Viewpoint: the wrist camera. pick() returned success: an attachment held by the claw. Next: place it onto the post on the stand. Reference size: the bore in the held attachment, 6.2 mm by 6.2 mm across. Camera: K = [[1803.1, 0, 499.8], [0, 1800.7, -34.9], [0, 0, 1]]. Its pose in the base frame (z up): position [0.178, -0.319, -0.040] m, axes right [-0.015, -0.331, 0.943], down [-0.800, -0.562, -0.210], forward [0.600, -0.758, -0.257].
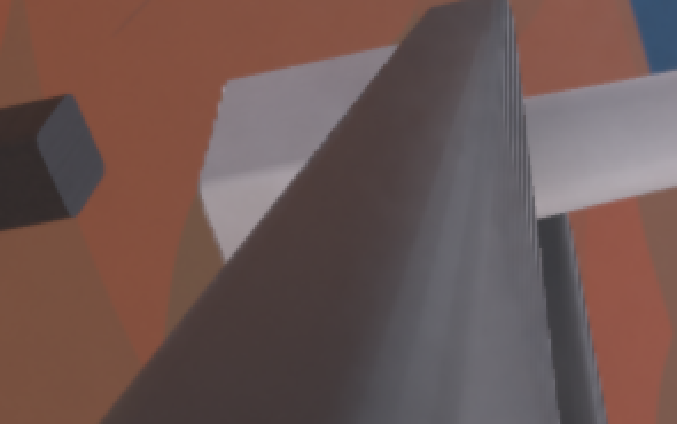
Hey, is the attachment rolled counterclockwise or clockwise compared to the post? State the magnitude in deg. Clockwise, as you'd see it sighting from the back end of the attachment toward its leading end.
3° counterclockwise

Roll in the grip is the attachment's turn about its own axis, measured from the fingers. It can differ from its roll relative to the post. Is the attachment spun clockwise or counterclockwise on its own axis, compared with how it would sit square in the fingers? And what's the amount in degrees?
0°

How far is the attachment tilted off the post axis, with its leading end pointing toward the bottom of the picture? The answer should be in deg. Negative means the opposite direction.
1

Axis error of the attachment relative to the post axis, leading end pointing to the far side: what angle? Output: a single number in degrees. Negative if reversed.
-9

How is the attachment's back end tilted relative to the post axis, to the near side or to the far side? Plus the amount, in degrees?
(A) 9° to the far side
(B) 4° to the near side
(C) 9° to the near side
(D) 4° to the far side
A

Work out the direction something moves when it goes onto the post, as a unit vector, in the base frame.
[0.00, 0.00, -1.00]

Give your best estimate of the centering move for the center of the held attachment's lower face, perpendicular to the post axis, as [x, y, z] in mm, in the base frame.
[3.0, 5.4, 0.0]

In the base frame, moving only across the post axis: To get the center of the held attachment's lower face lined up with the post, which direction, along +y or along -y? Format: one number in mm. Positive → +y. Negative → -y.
5.4

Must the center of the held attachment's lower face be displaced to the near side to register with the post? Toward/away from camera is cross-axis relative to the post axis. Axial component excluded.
Yes

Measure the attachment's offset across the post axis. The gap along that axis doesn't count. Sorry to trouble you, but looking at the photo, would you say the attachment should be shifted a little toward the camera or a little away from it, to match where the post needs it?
toward

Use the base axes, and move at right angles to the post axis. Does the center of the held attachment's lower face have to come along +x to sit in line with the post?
Yes

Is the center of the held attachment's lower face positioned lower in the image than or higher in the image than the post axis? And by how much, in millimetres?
5.4 mm lower
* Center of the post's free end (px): (71, 154)
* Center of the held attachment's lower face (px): (241, 216)
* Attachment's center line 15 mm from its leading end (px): (491, 164)
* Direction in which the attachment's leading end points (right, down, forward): [-0.97, 0.21, 0.11]
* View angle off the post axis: 61°
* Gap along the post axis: 8.5 mm
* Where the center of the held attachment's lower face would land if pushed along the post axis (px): (111, 240)
